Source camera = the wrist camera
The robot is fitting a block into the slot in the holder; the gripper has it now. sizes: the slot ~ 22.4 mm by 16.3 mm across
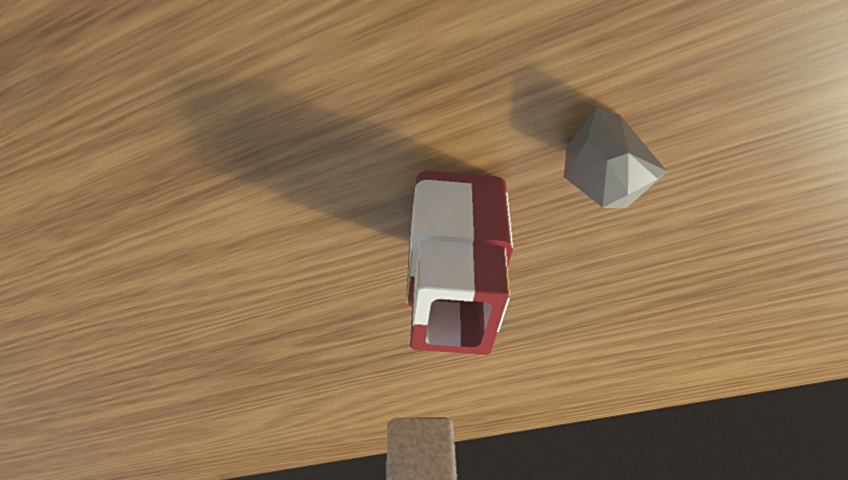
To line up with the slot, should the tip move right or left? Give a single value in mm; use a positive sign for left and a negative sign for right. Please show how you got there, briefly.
Tip at (418, 435), slot at (457, 324)
Gap along the axis ≈ 30.7 mm
Pushed straight in, it lands at (422, 329)
Its miss has a component of 34.5 px left
Scale that way ≈ 3.6 px/mm
Offset = 34.5 / 3.6 = 9.6 mm
=> -9.6
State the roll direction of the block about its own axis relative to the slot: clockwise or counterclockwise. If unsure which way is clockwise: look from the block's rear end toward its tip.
Counterclockwise
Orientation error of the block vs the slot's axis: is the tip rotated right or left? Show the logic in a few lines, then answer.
Tip at (418, 435)
10 mm back along its center line: (419, 476)
If it were straight, that would be at (417, 476)
The difference has a component of 2.5 px right
At about 4.3 px/mm, that's 2.5 / 4.3 = 0.6 mm
Its rear end leans asin(0.6 / 10) = 3° that way, so its tip points left
=> Left
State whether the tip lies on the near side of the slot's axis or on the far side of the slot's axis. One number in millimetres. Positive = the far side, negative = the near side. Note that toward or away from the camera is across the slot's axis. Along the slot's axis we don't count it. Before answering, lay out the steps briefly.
Tip at (418, 435), slot at (457, 324)
Gap along the axis ≈ 30.7 mm
Pushed straight in, it lands at (422, 329)
Its miss has a component of 5.4 px to the far side
Scale that way ≈ 2.04 px/mm
Offset = 5.4 / 2.04 = 2.6 mm
=> +2.6
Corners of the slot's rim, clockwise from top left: (431, 297), (493, 302), (479, 348), (423, 344)
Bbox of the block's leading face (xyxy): [390, 416, 449, 451]
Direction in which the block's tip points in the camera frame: [-0.03, -0.74, 0.67]
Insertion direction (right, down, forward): [0.03, -0.74, 0.67]
